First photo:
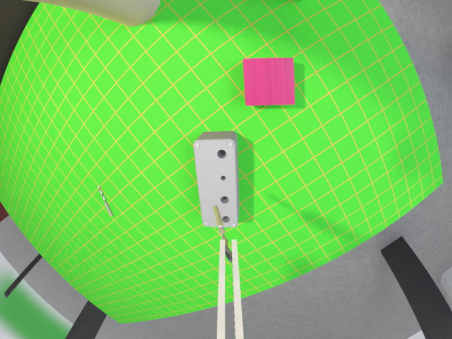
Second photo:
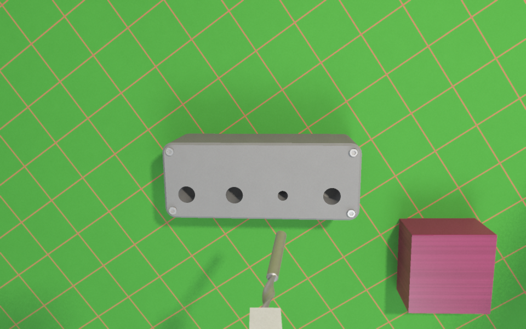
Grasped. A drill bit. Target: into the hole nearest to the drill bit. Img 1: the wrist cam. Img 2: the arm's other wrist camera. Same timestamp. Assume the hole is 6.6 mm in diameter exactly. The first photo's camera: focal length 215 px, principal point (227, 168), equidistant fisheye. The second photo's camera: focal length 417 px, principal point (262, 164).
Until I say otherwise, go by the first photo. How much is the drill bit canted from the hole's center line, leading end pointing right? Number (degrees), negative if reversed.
-19
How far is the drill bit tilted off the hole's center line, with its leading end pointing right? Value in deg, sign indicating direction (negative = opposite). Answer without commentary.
-19
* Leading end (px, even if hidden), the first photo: (215, 207)
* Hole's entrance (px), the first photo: (223, 178)
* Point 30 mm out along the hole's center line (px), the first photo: (220, 189)
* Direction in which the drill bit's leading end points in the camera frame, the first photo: [-0.22, -0.46, 0.86]
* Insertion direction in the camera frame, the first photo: [0.10, -0.38, 0.92]
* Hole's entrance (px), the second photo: (282, 195)
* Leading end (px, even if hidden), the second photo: (281, 234)
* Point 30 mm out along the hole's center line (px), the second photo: (281, 210)
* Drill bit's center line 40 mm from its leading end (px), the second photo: (268, 296)
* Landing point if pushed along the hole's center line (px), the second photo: (283, 195)
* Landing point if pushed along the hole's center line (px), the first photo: (223, 177)
